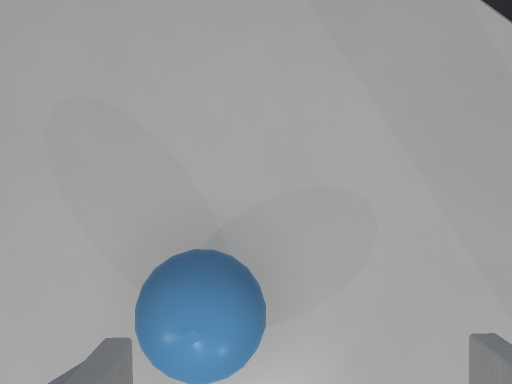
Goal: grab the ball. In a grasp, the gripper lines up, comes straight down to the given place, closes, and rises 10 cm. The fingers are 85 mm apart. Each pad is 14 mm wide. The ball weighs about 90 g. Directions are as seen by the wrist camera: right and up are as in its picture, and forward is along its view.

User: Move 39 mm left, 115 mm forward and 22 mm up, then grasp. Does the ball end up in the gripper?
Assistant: No

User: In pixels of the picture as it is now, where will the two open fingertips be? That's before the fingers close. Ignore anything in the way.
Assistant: [115, 238] and [286, 236]
